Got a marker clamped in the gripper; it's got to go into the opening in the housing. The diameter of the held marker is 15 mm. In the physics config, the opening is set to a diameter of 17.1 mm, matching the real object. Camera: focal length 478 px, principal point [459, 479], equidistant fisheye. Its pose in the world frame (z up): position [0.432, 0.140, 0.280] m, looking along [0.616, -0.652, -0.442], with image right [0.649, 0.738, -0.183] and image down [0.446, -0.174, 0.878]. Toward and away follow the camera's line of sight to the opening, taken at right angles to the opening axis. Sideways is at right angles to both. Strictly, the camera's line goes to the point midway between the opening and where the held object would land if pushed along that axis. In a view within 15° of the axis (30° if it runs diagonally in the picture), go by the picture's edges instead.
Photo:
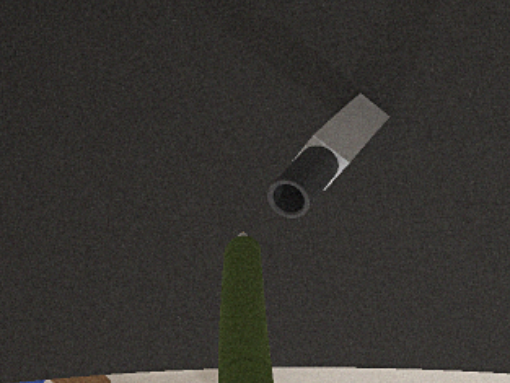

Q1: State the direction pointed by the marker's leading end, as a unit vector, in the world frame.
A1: [-0.23, -0.49, -0.84]
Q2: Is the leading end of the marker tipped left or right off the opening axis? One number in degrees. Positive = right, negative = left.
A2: -13.4
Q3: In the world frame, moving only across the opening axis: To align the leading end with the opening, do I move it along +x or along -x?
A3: +x
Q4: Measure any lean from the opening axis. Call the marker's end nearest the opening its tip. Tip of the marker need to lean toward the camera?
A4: Yes
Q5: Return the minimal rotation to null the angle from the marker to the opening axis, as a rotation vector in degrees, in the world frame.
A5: [30, -14, 0]
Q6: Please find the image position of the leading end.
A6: [242, 232]
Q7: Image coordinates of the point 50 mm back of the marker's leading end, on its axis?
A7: [242, 281]
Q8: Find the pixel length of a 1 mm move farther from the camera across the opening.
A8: 1.6
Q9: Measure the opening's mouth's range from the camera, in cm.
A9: 24.8 cm
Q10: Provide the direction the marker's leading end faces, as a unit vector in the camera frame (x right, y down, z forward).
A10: [-0.35, -0.75, 0.55]
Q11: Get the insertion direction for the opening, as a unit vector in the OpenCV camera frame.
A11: [0.18, -0.88, 0.44]
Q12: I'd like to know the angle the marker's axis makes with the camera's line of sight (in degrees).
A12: 20.8°
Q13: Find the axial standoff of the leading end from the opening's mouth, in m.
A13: 0.0332 m
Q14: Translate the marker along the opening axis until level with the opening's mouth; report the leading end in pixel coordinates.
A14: [275, 194]
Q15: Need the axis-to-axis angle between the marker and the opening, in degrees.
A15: 32.7°
